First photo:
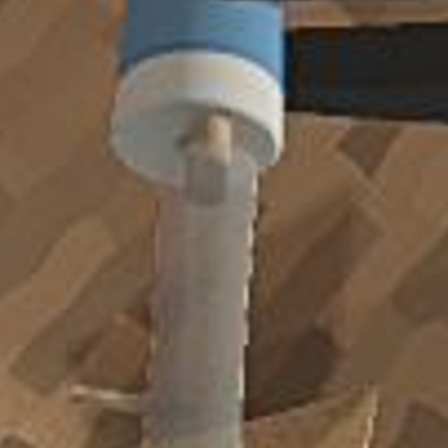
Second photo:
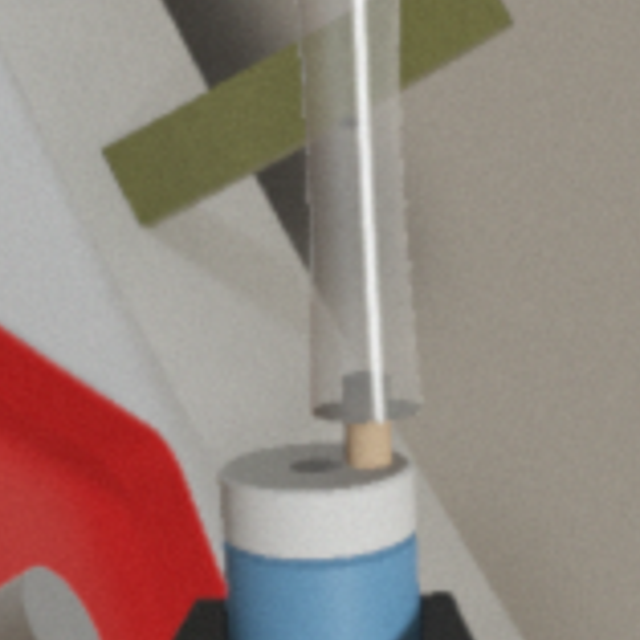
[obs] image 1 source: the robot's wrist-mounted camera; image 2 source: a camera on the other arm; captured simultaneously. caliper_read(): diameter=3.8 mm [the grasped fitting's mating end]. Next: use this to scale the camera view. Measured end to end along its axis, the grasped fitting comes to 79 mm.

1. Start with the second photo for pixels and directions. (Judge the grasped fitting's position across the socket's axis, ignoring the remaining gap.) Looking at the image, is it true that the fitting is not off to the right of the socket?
No
